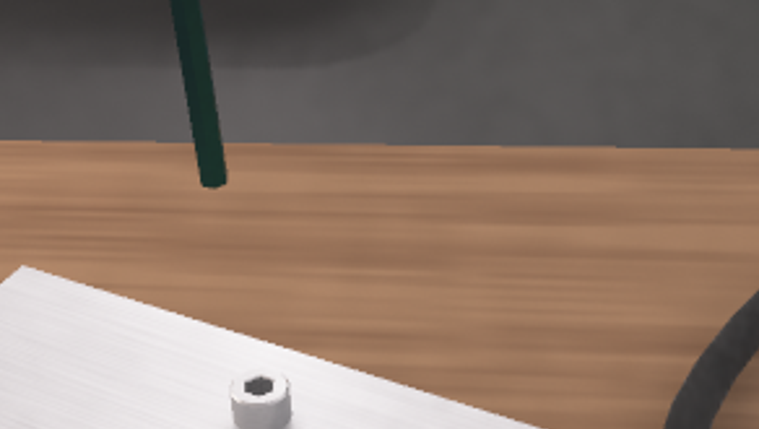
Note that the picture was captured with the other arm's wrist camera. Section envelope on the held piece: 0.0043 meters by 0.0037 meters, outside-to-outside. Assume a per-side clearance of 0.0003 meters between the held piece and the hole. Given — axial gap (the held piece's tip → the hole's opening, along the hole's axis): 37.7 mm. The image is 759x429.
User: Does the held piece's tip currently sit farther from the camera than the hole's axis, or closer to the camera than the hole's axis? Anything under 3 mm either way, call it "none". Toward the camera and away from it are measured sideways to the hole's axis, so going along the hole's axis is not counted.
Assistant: none
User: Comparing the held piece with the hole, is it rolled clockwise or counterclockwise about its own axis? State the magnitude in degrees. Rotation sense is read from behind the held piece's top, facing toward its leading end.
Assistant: Unclear from this view: probably between 23° clockwise and 14° counterclockwise. I'd look again from closer, or from another side.
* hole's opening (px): (259, 385)
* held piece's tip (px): (214, 182)
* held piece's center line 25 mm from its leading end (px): (188, 21)
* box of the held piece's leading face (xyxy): [201, 175, 228, 190]
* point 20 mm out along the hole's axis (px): (249, 282)
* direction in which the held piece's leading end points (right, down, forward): [0.14, 0.78, 0.61]
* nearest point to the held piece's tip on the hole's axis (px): (239, 182)
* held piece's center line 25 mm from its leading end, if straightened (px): (197, 21)
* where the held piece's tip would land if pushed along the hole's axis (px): (237, 385)
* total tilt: 3°
